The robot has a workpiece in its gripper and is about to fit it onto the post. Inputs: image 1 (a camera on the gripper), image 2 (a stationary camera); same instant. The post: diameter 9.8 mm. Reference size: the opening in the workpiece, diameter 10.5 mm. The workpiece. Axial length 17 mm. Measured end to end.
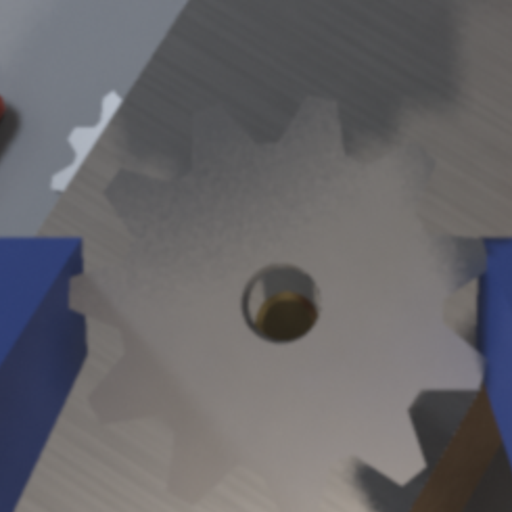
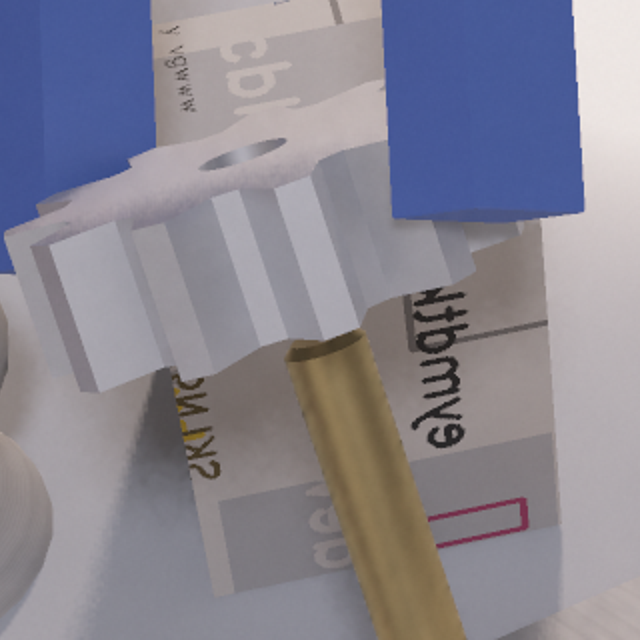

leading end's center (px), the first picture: (284, 304)
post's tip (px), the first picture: (287, 324)
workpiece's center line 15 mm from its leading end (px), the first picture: (281, 303)
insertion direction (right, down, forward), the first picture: [0.00, 0.16, 0.99]
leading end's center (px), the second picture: (289, 294)
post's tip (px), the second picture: (321, 335)
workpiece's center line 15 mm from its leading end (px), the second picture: (247, 169)
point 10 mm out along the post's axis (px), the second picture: (294, 254)
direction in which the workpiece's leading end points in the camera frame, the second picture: [0.30, 0.94, 0.14]
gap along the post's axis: 6.2 mm
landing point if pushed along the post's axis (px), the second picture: (306, 345)
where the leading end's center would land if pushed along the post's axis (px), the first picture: (285, 304)

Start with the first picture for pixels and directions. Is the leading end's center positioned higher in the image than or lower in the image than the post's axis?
higher

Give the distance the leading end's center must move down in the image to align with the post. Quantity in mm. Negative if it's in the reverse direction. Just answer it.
+3.0

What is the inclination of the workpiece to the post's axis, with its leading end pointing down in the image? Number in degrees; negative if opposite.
0

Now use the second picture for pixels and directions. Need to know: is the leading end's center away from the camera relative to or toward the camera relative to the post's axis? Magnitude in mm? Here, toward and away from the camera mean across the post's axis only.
toward, 2.2 mm

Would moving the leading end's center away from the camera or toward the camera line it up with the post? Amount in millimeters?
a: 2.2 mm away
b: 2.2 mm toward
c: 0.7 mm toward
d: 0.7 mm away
a
